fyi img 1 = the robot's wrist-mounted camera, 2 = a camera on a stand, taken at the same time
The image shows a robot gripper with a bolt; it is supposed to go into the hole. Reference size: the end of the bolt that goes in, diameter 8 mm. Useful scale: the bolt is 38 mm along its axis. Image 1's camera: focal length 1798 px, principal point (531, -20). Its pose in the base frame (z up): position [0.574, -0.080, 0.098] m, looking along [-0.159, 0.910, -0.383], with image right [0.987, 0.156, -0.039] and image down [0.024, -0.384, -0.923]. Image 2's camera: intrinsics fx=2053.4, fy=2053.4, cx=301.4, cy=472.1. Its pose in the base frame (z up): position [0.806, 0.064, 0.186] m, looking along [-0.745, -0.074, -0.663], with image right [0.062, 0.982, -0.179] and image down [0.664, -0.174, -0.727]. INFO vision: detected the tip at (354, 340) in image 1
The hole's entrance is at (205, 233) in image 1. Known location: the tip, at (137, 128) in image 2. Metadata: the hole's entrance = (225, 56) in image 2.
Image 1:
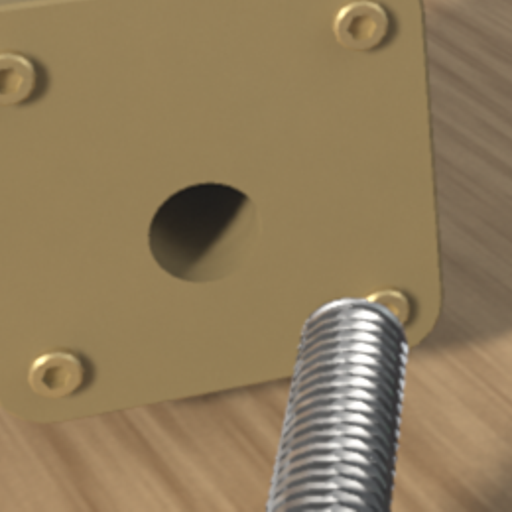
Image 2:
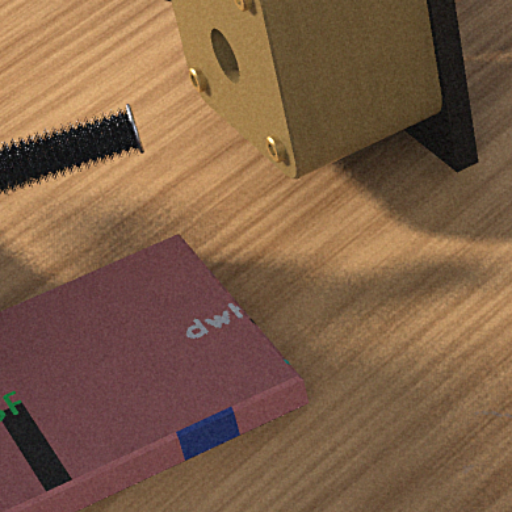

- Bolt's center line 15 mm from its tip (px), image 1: (334, 476)
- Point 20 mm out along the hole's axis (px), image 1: (238, 368)
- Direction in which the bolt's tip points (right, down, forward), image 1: [0.00, -0.41, 0.91]
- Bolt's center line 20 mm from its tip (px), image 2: (9, 167)
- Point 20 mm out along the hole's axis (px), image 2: (111, 107)
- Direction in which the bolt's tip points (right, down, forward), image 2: [0.96, -0.29, 0.02]
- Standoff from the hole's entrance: 19.5 mm
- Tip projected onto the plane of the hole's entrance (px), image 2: (250, 76)
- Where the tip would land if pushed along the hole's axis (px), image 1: (309, 213)
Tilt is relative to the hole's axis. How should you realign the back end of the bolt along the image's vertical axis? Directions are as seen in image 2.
Tilt it down
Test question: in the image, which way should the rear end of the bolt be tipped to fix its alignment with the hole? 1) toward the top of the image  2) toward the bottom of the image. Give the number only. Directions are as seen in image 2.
2
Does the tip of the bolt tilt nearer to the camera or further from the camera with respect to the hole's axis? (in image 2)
Nearer
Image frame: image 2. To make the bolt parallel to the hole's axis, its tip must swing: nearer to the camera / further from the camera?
Further
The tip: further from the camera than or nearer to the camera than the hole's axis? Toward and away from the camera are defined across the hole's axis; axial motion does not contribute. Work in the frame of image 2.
Nearer
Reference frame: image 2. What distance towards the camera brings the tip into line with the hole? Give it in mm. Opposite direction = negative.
-7.3
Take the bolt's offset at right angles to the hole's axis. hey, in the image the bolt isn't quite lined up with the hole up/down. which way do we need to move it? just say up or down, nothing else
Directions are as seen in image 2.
up
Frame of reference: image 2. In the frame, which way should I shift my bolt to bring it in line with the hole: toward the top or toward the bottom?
top
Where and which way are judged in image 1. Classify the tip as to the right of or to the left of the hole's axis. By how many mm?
Right, 8.4 mm
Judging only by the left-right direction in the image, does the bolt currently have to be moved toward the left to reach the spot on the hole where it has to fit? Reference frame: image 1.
Yes
